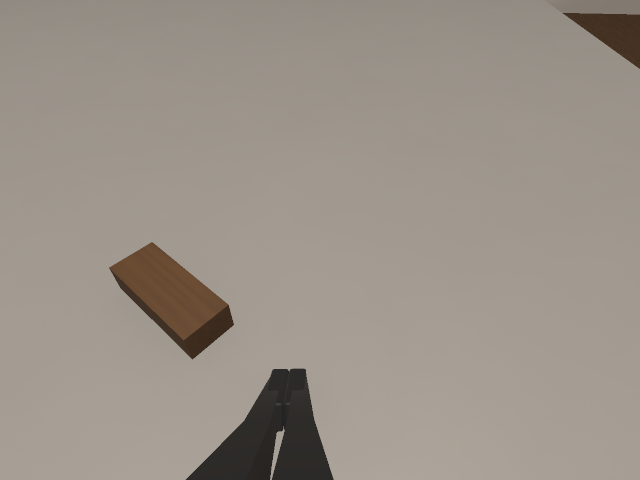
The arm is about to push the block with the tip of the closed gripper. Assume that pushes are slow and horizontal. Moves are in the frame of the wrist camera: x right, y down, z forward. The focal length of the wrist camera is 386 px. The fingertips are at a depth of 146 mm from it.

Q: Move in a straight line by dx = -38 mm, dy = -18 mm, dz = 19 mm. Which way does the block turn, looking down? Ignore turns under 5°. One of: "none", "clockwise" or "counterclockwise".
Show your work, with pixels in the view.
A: The push goes from [289, 380] to [202, 320].
In the view, it goes mostly left.
The center of mass is at [170, 295].
The push's line passes through the center of mass.
Pushing left, through the center of mass, slides it with almost no turn.
Answer: none

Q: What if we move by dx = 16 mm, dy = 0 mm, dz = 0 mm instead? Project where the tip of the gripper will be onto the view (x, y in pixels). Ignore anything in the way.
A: [332, 380]
